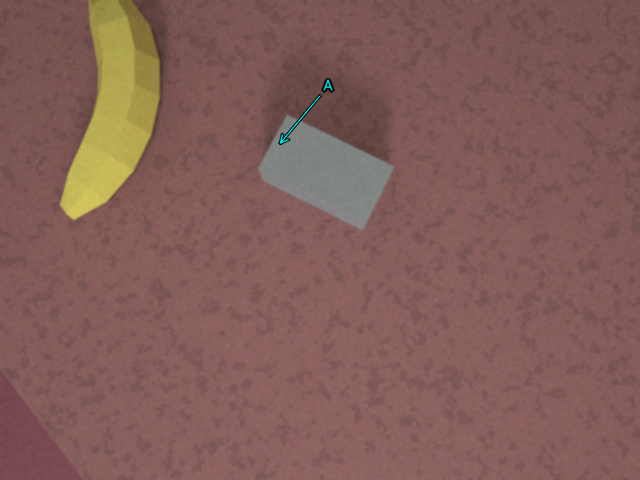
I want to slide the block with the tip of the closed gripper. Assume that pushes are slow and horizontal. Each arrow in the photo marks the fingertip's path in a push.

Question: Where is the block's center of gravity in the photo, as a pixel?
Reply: (326, 174)

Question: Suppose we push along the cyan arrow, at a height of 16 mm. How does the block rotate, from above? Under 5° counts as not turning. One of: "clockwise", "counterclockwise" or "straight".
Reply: counterclockwise
